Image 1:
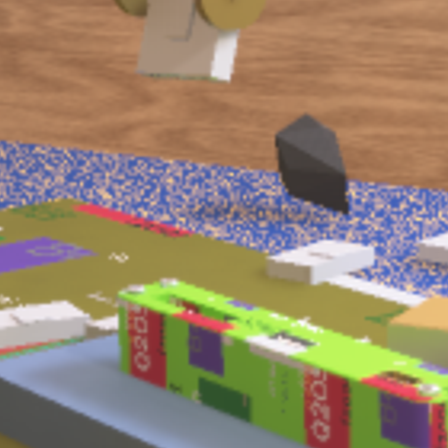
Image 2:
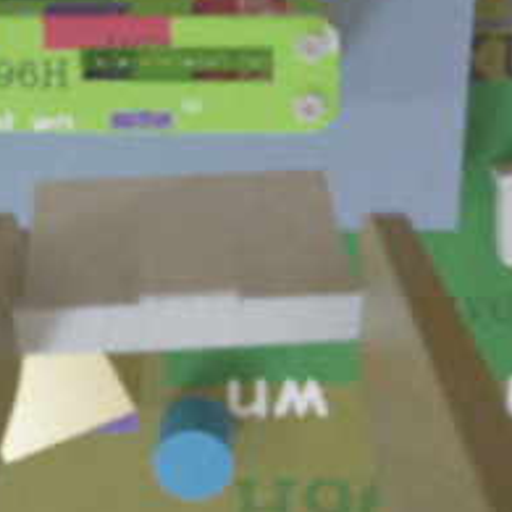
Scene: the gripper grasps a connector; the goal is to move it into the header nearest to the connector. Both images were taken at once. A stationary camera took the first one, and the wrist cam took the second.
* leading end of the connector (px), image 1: [181, 77]
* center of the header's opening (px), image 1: [195, 307]
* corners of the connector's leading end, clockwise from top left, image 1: [135, 73], [210, 77], [229, 81], [154, 78]
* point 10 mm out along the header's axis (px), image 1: [194, 273]
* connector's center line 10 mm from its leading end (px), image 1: [188, 43]
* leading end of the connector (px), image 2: [180, 193]
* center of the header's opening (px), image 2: [177, 64]
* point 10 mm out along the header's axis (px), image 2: [174, 77]
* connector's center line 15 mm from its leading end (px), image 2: [186, 275]
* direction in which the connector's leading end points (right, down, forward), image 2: [-0.08, -0.59, 0.81]
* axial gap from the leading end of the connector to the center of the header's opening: 66.5 mm
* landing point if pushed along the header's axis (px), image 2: [195, 64]
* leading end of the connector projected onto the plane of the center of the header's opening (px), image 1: [188, 304]
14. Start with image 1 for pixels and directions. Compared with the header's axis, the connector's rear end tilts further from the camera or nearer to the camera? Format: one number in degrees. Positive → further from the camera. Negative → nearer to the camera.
15
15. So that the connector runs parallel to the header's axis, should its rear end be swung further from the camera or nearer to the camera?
nearer
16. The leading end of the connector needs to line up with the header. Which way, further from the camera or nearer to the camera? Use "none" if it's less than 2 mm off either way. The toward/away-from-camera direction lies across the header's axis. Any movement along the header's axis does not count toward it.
nearer
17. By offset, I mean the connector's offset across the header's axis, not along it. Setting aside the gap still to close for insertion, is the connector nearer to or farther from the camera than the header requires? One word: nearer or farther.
farther
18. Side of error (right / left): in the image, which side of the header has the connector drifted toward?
Left
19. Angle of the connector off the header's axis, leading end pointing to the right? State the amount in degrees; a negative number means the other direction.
-12
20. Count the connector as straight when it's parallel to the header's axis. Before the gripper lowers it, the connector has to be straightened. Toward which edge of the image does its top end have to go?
Left
